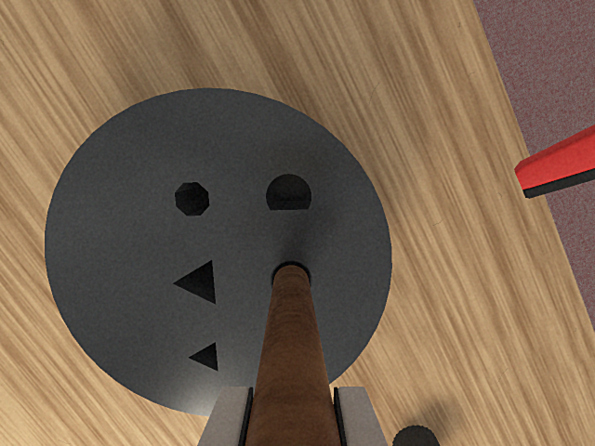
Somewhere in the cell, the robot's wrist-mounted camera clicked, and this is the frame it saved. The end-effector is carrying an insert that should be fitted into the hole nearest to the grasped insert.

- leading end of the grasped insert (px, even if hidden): x=291, y=281
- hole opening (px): x=291, y=280
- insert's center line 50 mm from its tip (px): x=291, y=333
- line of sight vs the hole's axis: 22.9 degrees
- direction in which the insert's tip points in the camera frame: [-0.02, -0.13, 0.99]
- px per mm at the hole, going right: 2.0
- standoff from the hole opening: 2 mm
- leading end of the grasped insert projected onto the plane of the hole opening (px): x=291, y=280

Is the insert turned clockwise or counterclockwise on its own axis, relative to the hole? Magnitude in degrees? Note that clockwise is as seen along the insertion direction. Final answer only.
clockwise, 1.2 degrees

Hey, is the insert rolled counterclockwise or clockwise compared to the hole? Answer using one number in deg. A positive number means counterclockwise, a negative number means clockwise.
-1.2

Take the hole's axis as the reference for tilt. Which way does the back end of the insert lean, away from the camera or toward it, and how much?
Toward the camera, 4.2 degrees.

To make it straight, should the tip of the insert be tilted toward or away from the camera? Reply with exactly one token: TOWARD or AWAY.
TOWARD

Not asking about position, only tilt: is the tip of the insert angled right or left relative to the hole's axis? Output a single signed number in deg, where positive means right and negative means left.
-0.6
